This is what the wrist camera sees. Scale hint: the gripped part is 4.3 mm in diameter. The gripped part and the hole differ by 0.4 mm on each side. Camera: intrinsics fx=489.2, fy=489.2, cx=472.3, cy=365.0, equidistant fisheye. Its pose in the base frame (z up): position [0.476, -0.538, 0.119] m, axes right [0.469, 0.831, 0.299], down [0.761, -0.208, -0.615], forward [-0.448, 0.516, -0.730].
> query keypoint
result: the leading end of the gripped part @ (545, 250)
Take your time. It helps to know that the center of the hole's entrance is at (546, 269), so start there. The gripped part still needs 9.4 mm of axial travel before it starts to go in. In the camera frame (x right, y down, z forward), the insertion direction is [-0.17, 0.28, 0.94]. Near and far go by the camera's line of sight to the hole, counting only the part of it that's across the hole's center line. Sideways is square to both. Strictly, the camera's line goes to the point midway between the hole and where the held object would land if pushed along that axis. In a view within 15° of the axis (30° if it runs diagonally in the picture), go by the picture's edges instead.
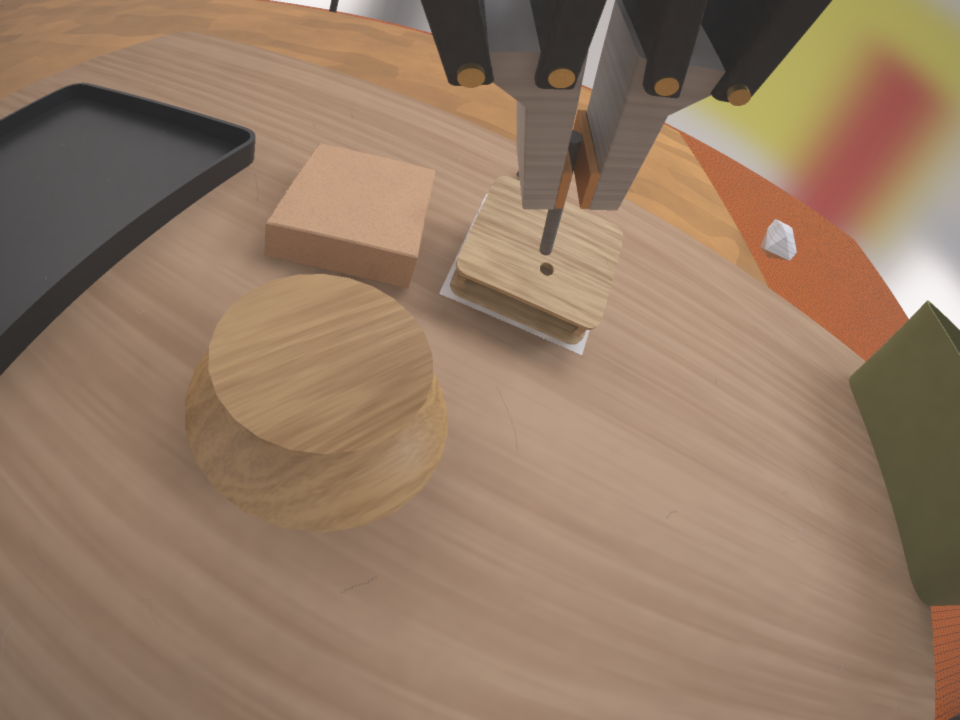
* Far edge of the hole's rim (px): (549, 264)
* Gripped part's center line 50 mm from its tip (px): (568, 156)
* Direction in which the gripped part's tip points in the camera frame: [0.01, 0.27, 0.96]
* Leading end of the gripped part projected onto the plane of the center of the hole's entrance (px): (537, 262)
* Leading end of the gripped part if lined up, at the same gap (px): (555, 256)
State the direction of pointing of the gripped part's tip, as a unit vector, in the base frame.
[-0.22, 0.45, -0.86]
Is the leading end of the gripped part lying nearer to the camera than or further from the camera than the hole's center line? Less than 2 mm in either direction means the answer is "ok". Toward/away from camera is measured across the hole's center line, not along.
ok
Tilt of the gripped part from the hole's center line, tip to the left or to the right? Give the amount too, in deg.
Right, 8.4 degrees
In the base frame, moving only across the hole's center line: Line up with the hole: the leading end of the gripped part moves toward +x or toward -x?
+x
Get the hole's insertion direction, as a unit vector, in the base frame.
[-0.29, 0.29, -0.91]
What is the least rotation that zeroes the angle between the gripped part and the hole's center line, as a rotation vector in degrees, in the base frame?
[-10, 3, 4]
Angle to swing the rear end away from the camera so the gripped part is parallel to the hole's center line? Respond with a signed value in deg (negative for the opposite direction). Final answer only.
6.6
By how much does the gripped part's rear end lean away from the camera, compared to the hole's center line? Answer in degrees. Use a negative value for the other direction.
-6.6
